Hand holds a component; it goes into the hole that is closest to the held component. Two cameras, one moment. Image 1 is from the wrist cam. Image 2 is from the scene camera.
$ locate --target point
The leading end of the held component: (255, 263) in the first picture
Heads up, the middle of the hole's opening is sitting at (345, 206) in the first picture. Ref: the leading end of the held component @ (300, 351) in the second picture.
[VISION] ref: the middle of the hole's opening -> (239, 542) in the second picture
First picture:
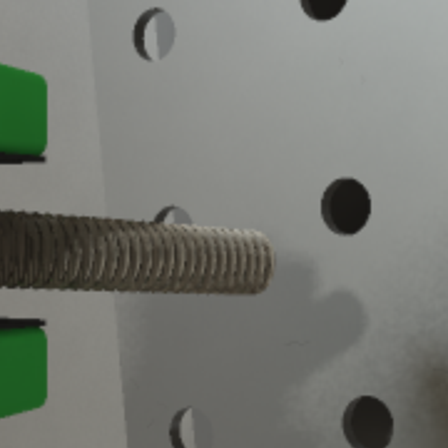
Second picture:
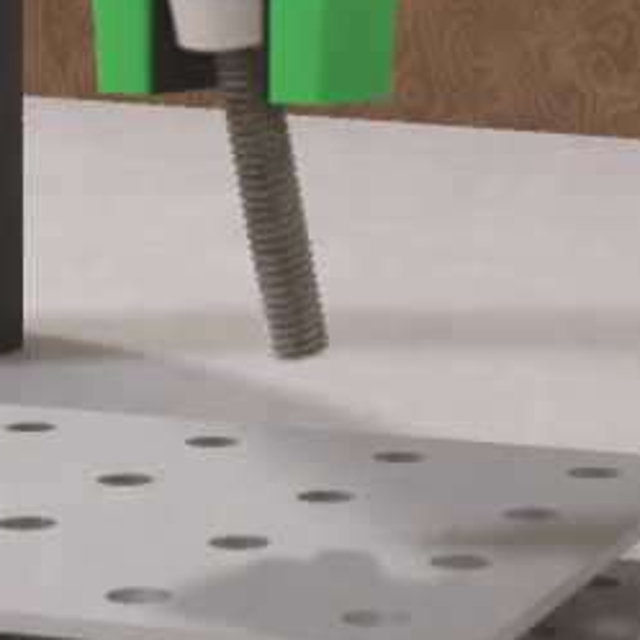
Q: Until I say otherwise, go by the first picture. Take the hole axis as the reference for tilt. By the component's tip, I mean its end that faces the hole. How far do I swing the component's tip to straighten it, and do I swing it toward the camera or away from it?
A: 15°, away from the camera

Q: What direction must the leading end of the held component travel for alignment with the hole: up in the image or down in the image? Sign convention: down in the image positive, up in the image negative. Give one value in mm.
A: -7.5

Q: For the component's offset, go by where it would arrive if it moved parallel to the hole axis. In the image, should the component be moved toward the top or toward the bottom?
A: Top

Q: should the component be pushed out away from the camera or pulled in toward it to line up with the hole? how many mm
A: pushed out away from the camera, 2.6 mm

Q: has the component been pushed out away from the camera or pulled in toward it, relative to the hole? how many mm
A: pulled in toward the camera, 2.6 mm

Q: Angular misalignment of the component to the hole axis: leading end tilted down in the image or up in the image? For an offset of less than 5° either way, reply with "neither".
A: neither

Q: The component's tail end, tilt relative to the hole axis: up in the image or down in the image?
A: up
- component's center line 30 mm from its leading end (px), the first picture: (28, 250)
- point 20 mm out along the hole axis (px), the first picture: (265, 202)
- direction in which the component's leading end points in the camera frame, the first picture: [0.68, 0.06, 0.73]
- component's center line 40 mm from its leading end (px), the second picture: (244, 56)
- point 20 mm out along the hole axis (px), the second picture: (239, 392)
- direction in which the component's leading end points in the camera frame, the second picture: [0.13, 0.91, 0.39]
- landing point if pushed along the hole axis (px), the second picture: (298, 544)
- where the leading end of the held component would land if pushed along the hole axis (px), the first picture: (360, 260)
